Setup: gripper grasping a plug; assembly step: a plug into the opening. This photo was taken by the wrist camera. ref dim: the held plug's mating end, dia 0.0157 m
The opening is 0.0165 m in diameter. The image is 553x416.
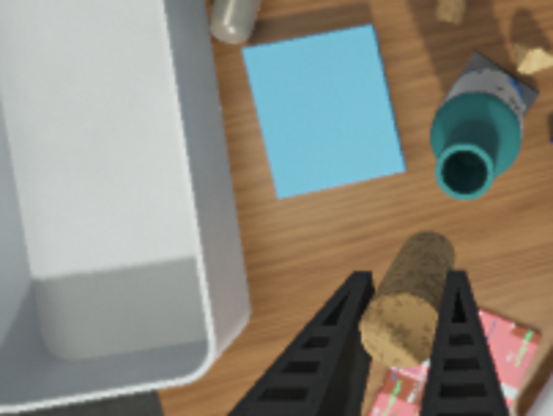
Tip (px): x=428, y=256
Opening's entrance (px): x=464, y=172
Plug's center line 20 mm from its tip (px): x=414, y=294
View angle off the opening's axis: 18.3°
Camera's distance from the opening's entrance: 23.2 cm

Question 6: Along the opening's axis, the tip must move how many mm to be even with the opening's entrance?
Hard to tell from this far: about 64 to 88 mm. A closer look would settle it.
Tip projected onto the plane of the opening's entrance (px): x=457, y=174

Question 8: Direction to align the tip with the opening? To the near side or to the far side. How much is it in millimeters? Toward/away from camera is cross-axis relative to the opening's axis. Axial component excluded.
1.7 mm to the near side

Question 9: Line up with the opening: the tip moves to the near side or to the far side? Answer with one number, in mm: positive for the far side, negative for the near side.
-1.7

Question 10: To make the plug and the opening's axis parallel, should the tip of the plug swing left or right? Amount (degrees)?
0.0°
